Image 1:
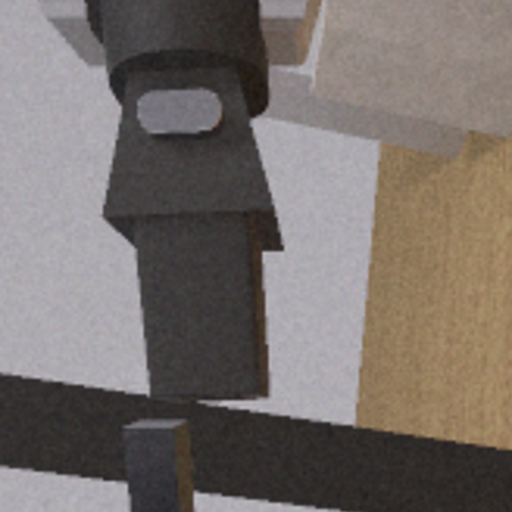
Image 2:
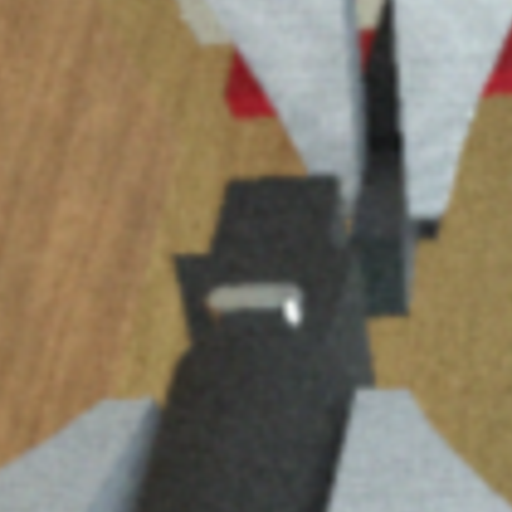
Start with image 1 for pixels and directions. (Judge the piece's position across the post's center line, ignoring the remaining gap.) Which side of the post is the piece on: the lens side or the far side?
the lens side
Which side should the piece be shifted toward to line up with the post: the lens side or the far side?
the far side
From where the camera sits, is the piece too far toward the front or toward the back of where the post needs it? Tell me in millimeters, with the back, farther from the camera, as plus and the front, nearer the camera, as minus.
-8 mm
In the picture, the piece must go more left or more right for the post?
More left
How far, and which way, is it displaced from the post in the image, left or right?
7 mm right
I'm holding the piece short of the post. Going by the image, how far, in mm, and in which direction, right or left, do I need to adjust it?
7 mm, left
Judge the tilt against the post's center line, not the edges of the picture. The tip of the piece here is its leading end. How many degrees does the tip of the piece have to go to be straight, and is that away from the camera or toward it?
5°, away from the camera
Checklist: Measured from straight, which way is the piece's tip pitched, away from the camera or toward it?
The tip is pitched 5° toward the camera.
